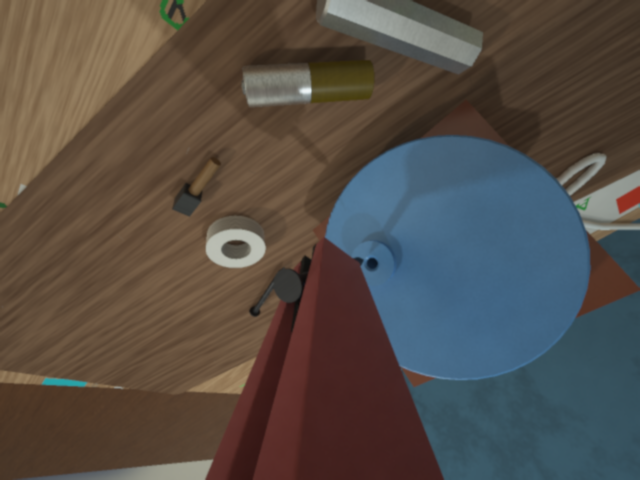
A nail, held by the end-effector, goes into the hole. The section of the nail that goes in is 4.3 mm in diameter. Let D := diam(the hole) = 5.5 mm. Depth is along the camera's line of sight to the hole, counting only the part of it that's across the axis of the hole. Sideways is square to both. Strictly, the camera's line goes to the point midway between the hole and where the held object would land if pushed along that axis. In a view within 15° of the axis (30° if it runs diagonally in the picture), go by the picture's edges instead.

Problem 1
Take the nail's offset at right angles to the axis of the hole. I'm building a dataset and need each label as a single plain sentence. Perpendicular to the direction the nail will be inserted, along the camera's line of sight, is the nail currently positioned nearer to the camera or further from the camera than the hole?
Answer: It is positioned further from the camera.
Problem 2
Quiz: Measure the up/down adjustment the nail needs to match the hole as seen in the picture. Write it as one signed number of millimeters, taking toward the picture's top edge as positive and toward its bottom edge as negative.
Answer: -2.8 mm
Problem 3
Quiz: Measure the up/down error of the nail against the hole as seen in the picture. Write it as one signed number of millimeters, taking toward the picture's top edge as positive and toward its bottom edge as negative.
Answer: +2.8 mm
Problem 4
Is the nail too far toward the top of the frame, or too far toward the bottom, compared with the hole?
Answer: Too far toward the top
